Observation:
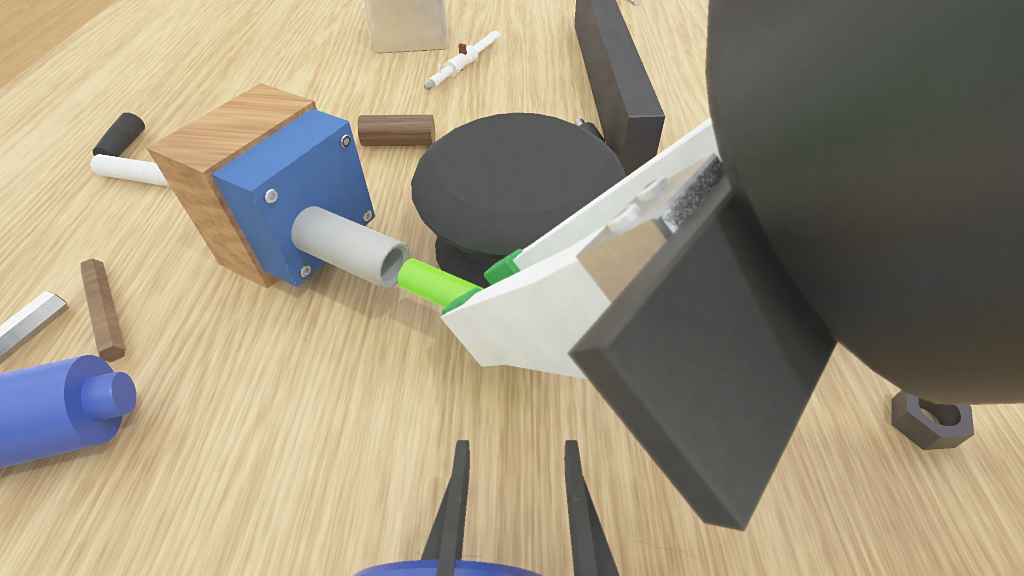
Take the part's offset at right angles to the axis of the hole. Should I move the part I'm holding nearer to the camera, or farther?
I should move it nearer.
